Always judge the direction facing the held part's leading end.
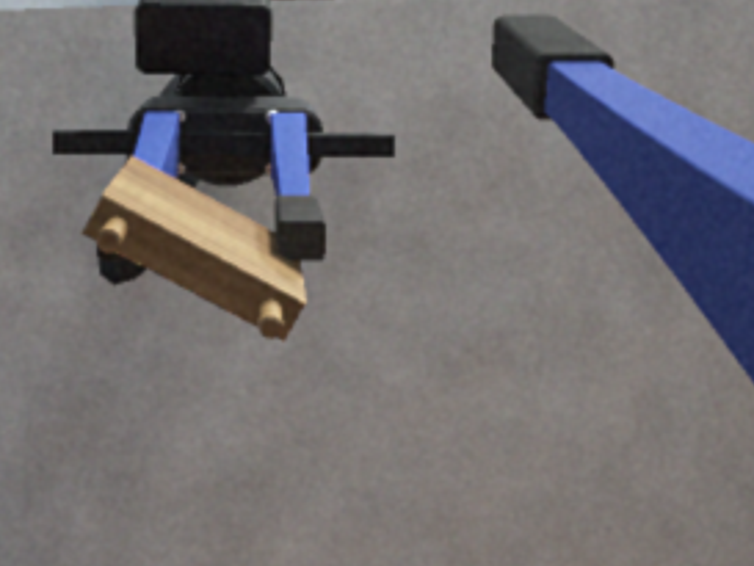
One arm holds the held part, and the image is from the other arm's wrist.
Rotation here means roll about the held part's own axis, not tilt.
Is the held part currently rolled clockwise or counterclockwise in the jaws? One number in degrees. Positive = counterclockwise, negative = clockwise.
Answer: -28

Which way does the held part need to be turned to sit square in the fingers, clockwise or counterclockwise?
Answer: Counterclockwise
